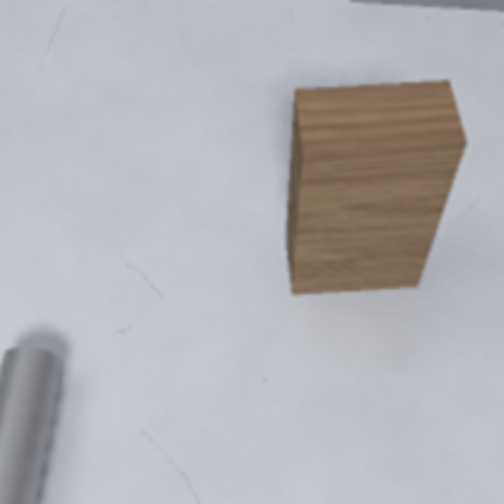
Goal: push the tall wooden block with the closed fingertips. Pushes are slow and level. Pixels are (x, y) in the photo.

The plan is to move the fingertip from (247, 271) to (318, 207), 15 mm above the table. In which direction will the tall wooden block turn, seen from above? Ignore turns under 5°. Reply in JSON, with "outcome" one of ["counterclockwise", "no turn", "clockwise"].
{"outcome": "clockwise"}
